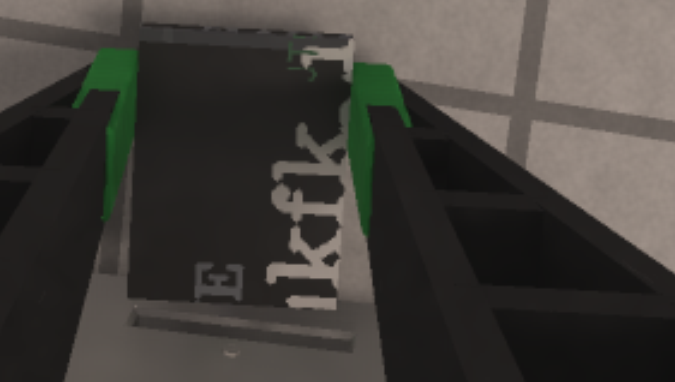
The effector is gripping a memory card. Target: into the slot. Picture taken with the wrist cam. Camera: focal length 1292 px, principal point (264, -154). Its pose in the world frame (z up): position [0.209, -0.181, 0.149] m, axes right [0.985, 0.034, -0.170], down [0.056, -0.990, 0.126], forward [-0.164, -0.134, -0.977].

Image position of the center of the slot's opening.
(240, 329)
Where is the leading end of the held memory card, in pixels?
(231, 301)
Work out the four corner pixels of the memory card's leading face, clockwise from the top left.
(128, 290), (335, 302), (335, 311), (126, 299)
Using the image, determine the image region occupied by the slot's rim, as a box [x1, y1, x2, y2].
[130, 309, 350, 349]
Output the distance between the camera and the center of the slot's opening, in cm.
15.9 cm
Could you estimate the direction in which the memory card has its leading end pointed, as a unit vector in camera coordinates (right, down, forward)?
[-0.06, 0.99, 0.12]
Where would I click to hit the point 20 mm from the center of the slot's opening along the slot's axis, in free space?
(245, 163)
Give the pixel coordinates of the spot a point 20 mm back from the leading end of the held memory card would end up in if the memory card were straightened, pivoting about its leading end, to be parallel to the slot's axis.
(237, 134)
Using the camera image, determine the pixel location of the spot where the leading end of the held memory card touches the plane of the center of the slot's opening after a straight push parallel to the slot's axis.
(230, 328)
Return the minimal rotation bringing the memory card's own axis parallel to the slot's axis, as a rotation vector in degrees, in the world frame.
[1, 0, 1]
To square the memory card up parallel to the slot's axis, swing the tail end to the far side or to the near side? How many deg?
0.8° to the near side
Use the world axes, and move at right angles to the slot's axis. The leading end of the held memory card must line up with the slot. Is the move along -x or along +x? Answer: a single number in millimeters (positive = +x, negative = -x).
1.1
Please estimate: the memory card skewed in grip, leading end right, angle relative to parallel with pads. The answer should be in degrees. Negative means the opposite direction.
0.0
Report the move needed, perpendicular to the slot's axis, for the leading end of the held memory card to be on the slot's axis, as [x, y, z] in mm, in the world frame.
[1.1, 0.0, 0.0]
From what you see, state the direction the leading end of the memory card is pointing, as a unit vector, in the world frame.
[-0.02, -1.00, 0.02]
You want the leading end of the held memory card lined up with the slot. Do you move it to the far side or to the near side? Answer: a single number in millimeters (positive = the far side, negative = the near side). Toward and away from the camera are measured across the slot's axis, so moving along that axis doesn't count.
-0.2
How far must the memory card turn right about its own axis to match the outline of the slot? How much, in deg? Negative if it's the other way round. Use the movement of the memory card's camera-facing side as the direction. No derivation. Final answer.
-9.6
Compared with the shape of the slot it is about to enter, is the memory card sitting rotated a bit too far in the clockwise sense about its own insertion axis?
No
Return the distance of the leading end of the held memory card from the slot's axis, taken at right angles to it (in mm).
1.1
